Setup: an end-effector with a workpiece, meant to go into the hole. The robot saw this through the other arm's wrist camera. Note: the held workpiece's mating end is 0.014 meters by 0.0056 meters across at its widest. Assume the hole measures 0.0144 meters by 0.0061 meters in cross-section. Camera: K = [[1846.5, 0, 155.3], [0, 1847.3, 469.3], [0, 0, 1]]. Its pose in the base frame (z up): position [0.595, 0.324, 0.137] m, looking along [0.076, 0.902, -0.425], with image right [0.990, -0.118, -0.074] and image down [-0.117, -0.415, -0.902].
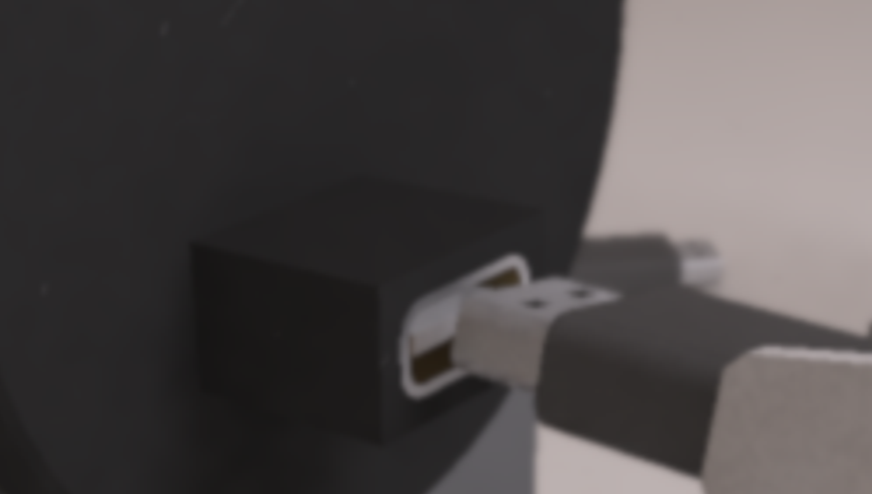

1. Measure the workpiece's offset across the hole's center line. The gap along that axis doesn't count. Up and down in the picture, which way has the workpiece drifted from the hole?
Up
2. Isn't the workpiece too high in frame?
Yes
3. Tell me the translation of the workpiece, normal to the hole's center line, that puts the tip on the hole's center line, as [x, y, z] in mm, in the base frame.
[-0.8, -0.6, -0.6]
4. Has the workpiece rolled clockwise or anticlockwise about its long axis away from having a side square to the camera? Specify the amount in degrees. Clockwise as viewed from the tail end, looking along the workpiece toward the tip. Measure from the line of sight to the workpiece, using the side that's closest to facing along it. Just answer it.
17° anticlockwise
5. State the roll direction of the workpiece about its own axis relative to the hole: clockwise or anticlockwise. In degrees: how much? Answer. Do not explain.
10° clockwise
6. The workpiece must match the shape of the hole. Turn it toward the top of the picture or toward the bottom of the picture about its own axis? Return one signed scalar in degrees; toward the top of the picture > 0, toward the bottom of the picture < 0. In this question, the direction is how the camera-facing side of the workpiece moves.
-10
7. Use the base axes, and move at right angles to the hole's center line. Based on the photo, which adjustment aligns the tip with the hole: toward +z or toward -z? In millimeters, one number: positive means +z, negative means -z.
-0.6
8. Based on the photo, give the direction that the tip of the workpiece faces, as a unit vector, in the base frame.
[-0.62, 0.78, 0.06]
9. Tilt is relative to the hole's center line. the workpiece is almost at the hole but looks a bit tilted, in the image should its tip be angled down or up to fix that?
its tip should be angled down.
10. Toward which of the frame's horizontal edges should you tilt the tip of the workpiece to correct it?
Toward the bottom edge
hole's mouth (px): [466, 325]
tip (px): [506, 321]
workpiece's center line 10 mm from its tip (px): [621, 356]
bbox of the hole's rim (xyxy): [408, 266, 521, 385]
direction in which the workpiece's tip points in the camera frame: [-0.71, -0.30, 0.63]
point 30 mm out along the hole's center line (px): [840, 416]
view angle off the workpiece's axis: 59°
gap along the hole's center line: 2.9 mm
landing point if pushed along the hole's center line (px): [474, 313]
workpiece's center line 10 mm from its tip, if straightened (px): [622, 349]
